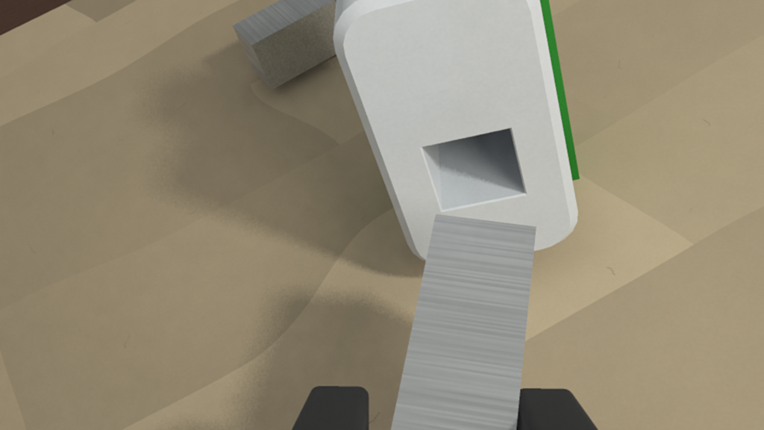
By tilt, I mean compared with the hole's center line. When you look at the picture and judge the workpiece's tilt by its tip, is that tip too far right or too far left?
The tip is too far right.
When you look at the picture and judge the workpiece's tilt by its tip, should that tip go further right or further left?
The tip should go further left.
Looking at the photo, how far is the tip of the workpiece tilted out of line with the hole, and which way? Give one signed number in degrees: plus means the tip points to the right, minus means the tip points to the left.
11.0°
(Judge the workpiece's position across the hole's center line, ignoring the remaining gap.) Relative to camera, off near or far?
Near
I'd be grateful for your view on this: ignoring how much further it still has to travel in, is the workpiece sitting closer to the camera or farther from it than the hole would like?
closer
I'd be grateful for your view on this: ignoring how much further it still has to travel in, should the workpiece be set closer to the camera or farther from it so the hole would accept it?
farther
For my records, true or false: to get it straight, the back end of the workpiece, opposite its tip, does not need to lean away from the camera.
True
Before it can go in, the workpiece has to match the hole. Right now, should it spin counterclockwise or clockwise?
counterclockwise
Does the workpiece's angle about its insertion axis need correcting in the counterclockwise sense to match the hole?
Yes.
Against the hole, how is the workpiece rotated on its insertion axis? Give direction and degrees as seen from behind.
Clockwise 15.1°
